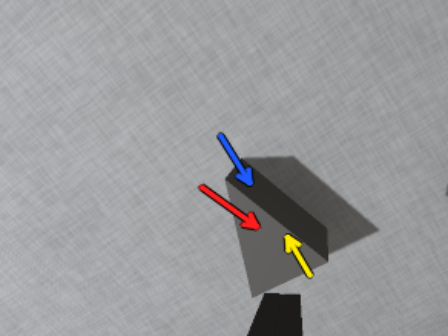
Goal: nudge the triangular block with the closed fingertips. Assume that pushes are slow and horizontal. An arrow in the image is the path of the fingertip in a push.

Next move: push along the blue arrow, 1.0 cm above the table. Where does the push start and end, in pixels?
From (220, 135) to (250, 183)

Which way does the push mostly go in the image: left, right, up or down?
down

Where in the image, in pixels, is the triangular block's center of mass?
(273, 231)

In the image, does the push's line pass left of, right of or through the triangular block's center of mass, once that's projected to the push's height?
Through it

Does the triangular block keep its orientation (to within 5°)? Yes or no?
Yes
